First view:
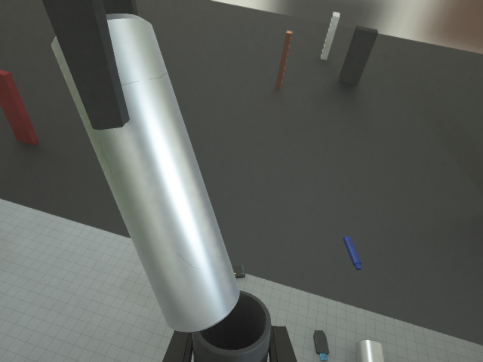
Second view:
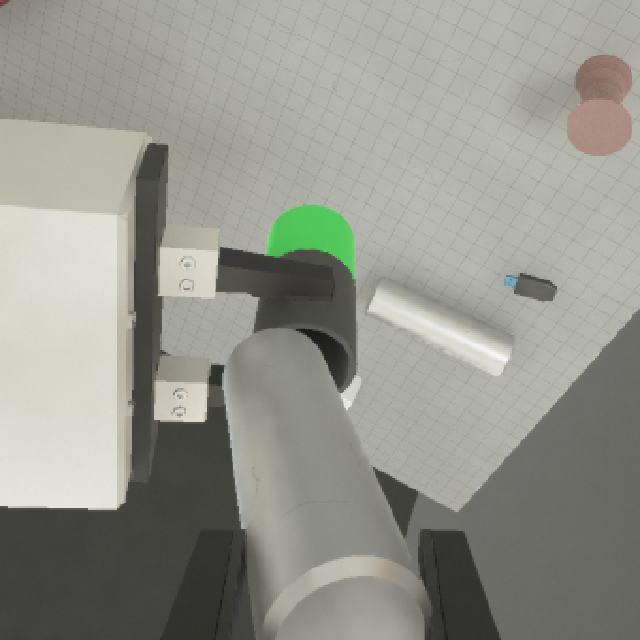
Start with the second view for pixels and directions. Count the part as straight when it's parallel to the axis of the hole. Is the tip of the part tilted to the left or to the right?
The tip is tilted to the left.
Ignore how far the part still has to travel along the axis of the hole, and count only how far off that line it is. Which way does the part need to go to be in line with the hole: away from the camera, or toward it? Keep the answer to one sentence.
It needs to go away from the camera.
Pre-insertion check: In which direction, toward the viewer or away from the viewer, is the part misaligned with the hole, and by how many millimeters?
Toward the viewer, 11 mm
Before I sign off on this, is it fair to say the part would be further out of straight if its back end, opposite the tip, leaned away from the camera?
No
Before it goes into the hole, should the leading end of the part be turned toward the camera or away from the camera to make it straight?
toward
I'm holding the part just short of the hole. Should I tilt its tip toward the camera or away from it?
Toward the camera.
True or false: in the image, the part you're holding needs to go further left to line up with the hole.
False
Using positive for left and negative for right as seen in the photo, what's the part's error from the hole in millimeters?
+8 mm
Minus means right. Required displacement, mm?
-8 mm
